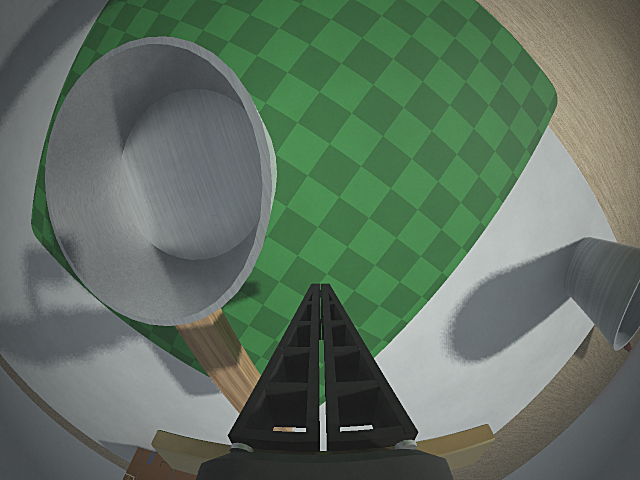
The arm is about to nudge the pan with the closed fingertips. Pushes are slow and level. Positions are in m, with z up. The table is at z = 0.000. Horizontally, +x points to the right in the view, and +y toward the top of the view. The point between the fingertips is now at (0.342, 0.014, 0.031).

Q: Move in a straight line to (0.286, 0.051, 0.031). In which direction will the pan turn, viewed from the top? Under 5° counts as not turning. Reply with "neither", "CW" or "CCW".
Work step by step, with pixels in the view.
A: The push goes from (320, 290) to (212, 225).
In the view, it goes mostly left.
The center of mass is at (171, 192). Projected to the push's height, it's at (166, 193).
The push's line passes through the center of mass.
Pushing left, through the center of mass, slides it with almost no turn.
Answer: neither
